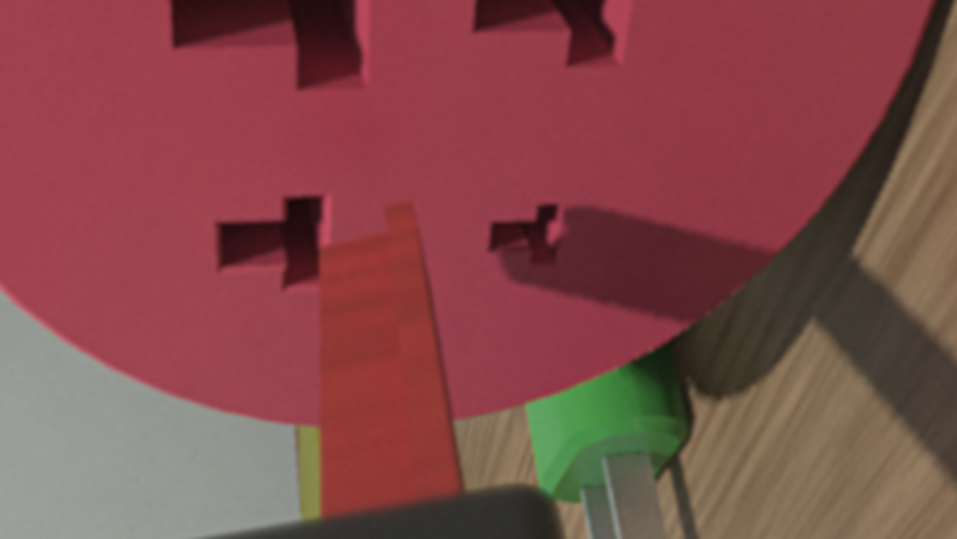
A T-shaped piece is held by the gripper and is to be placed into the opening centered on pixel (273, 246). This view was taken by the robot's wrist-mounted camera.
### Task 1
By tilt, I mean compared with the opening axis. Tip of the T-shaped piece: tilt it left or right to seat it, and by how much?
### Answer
Left by 4°

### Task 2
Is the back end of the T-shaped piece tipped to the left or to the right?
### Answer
left

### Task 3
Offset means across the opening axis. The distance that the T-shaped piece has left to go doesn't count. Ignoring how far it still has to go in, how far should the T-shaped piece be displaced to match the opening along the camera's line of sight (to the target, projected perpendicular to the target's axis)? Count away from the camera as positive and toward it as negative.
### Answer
+3.1 mm

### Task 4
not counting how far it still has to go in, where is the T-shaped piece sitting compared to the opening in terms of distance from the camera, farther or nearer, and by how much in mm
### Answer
nearer, 3.1 mm

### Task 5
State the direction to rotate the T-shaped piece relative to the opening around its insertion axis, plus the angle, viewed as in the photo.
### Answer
clockwise, 14°

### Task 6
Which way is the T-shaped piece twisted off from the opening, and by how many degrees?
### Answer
Counterclockwise, 14°

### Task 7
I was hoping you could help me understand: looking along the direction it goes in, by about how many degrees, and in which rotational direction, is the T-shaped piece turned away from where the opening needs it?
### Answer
14° counterclockwise

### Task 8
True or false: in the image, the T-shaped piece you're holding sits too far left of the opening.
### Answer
False

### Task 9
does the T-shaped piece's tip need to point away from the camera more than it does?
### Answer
no

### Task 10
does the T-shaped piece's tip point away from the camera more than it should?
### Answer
yes
